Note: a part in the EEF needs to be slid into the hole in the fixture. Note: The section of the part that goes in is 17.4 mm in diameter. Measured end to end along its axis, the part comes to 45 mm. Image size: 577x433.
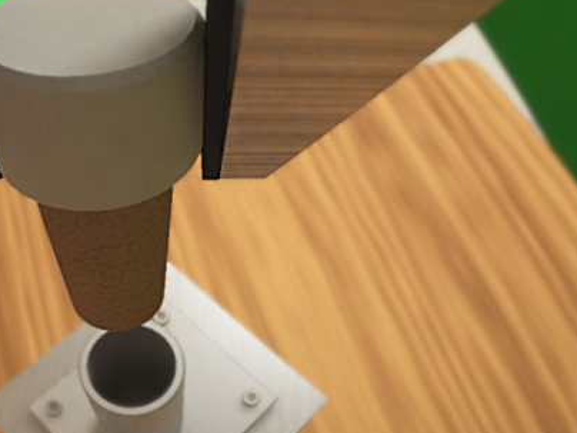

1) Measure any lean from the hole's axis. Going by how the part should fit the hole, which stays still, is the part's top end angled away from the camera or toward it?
The top end is angled 11 degrees away from the camera.
